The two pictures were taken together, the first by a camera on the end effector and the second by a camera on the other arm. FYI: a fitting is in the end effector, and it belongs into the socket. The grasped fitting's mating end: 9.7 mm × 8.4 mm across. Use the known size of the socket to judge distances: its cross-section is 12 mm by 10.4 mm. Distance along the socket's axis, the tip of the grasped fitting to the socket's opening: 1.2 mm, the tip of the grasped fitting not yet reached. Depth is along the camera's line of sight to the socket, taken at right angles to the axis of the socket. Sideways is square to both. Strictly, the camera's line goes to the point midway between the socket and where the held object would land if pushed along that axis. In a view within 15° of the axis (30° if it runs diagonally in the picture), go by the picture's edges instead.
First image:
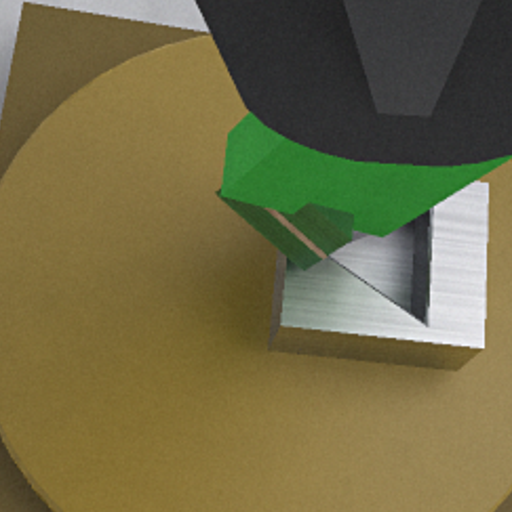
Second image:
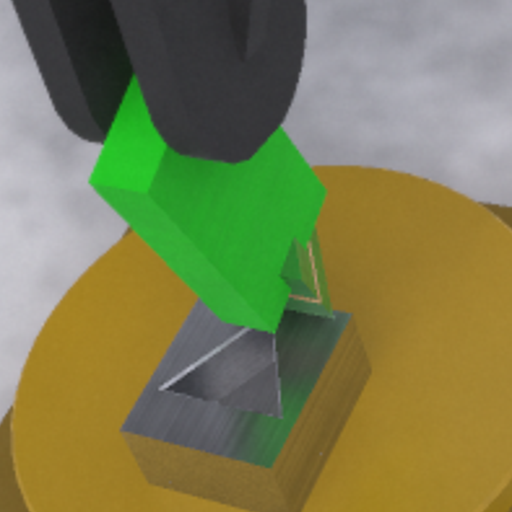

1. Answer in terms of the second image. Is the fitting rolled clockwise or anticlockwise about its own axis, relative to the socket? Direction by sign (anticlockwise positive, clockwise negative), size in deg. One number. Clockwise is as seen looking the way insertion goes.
0
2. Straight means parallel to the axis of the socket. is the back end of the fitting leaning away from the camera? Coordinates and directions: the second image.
no
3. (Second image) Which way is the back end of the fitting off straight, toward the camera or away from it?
Toward the camera, by 13°.
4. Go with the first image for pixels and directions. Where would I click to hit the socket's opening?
(389, 250)
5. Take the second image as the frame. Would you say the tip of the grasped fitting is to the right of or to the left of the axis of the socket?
right
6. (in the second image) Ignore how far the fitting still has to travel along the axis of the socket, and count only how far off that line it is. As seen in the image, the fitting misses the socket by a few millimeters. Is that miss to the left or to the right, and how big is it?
To the right, 8.1 mm
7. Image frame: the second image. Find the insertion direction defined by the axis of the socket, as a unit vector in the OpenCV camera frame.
[0.26, 0.69, 0.68]
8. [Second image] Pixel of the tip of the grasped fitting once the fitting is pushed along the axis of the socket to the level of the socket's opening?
(301, 291)
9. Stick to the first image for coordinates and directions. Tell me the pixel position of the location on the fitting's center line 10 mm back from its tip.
(330, 169)
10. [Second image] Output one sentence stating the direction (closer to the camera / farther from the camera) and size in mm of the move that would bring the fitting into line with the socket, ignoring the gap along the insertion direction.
Move it 6.2 mm closer to the camera.
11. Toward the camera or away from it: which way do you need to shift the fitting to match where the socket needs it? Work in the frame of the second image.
Toward
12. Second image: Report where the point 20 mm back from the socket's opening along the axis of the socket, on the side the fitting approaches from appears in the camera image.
(170, 220)
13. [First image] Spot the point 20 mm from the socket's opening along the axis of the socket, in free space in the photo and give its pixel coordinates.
(452, 157)
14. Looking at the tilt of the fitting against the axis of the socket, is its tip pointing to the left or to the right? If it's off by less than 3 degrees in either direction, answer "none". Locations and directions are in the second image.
right
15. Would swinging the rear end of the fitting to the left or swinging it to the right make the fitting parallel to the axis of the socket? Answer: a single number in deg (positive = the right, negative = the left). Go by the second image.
11
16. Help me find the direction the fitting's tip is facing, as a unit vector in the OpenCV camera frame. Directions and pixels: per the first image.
[-0.52, 0.29, 0.80]
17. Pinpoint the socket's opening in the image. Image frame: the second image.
(236, 371)
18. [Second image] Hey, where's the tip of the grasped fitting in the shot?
(297, 283)
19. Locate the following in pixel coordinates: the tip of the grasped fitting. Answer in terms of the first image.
(276, 210)
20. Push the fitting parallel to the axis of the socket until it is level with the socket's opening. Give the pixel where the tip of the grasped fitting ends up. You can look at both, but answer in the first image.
(274, 215)
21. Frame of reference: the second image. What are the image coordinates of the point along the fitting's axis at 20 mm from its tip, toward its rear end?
(215, 183)
